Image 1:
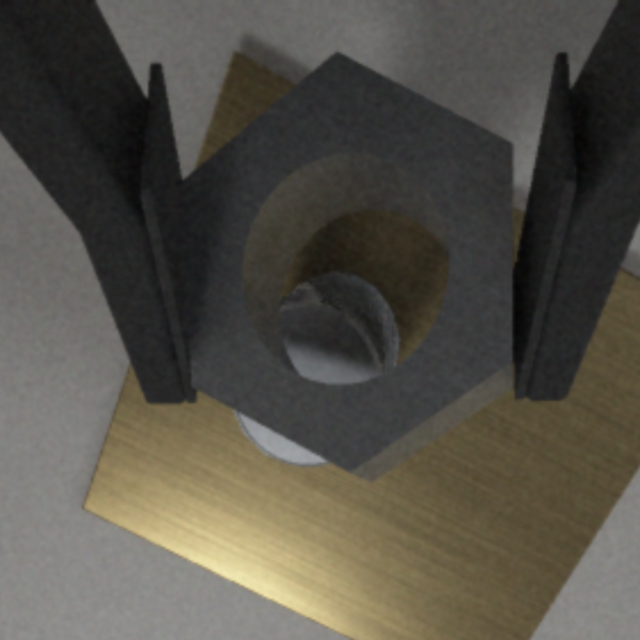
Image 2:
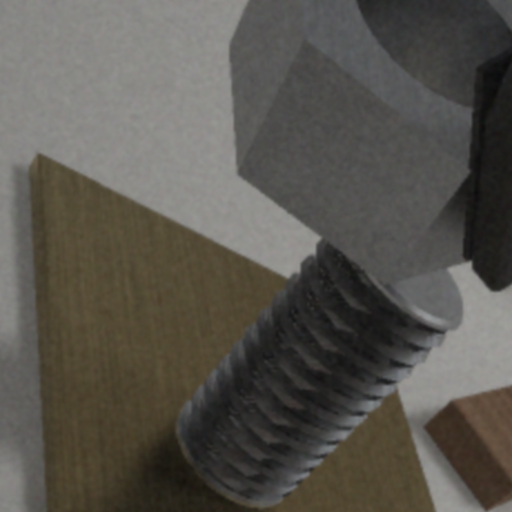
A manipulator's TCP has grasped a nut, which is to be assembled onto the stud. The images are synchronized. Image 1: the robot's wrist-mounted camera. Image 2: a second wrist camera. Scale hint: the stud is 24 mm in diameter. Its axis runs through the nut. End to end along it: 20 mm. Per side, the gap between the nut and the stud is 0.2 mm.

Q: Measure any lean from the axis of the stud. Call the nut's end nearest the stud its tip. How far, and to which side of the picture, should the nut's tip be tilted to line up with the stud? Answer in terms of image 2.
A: 5° to the left

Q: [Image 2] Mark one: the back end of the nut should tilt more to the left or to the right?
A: right

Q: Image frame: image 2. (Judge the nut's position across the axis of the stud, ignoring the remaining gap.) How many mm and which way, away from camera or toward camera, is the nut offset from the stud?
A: 5.0 mm toward the camera.

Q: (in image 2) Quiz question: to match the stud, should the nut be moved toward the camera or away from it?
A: Away from it

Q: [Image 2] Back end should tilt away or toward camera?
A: away

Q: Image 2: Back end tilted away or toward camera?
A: toward

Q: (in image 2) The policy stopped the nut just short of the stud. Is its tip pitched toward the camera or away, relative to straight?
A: Its tip is pitched away from the camera.

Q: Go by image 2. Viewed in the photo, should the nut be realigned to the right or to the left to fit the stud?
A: Right

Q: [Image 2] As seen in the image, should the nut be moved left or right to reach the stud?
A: Right
